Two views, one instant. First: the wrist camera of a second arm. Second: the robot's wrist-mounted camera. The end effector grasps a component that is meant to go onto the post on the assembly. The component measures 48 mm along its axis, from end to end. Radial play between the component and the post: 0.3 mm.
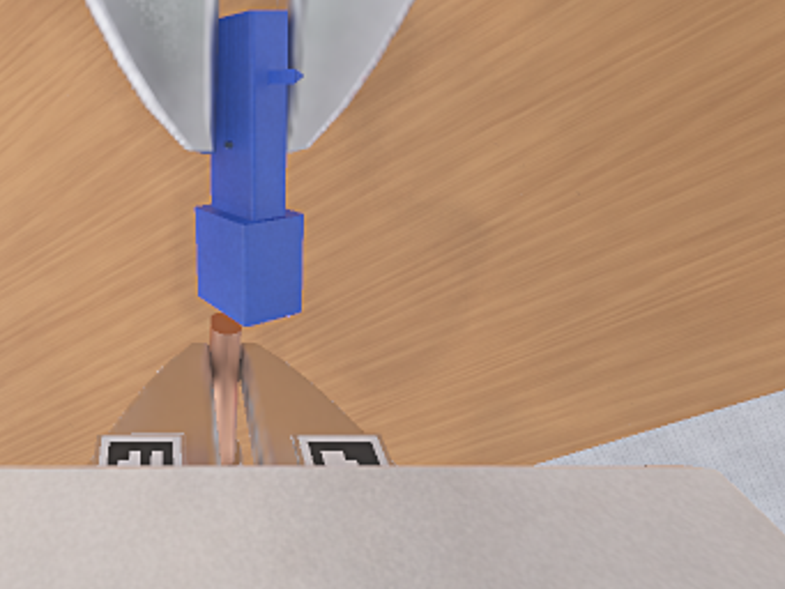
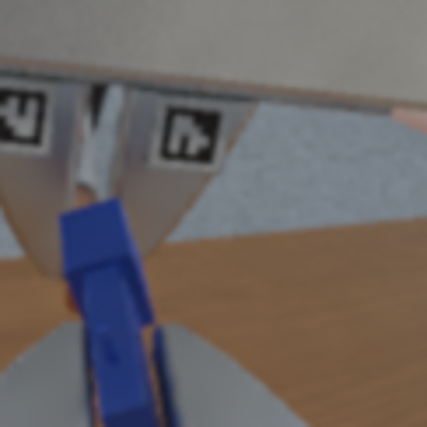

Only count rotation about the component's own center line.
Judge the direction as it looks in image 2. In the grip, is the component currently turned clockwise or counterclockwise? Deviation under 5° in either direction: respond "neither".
Counterclockwise

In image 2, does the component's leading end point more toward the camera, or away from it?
Away

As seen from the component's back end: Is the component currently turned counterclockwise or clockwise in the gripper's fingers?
Counterclockwise

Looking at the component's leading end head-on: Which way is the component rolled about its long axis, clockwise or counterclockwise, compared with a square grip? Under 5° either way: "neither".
Clockwise
